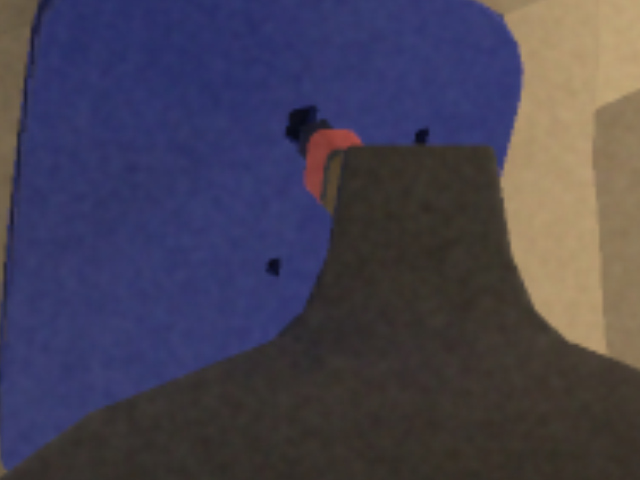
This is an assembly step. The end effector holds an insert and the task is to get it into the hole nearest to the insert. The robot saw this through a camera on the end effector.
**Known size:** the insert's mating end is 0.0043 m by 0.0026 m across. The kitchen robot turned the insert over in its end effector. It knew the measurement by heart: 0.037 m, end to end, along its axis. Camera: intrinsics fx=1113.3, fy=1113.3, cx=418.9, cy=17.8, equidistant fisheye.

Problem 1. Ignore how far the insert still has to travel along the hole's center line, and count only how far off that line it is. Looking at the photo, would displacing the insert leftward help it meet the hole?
No
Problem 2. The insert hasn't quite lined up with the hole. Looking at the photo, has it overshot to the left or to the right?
It has overshot to the left.
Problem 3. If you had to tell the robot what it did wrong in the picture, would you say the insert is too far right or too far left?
I'd say it's too far left.
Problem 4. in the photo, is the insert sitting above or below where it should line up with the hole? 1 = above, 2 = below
1
